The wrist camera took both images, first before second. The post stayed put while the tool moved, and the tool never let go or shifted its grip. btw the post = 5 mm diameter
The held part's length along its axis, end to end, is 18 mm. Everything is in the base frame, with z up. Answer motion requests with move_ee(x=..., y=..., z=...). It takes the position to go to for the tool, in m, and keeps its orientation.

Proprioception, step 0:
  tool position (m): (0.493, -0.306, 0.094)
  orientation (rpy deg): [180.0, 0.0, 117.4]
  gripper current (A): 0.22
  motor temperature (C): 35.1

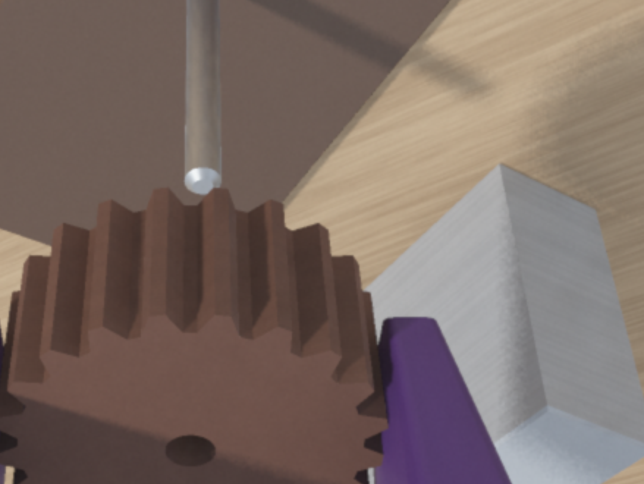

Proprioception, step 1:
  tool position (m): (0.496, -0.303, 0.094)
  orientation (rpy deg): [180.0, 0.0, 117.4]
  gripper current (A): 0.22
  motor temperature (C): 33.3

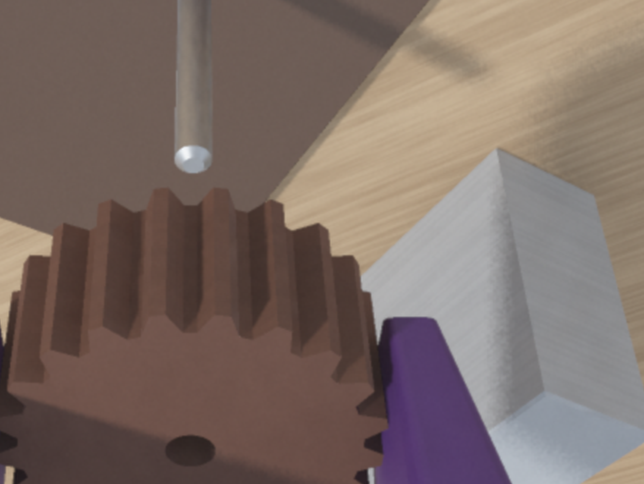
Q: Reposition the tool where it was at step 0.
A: move_ee(x=0.493, y=-0.306, z=0.094)
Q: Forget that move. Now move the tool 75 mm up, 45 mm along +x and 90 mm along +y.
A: move_ee(x=0.541, y=-0.213, z=0.169)
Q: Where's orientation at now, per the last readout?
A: [180.0, 0.0, 117.4]
